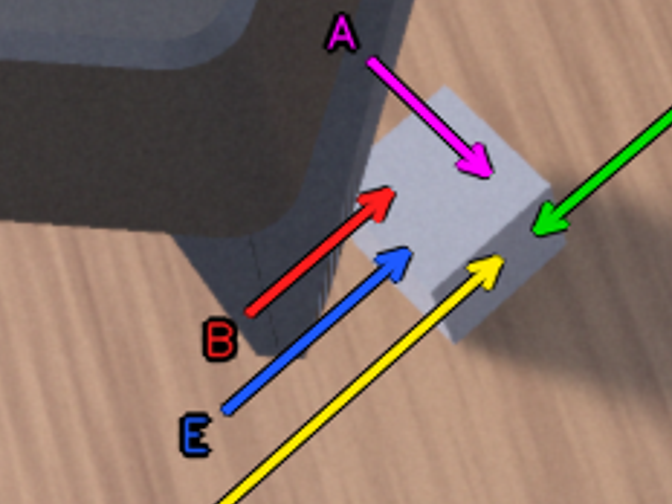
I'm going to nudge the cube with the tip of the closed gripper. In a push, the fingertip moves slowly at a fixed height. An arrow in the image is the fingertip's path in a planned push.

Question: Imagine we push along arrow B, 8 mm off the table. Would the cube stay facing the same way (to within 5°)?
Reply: No.
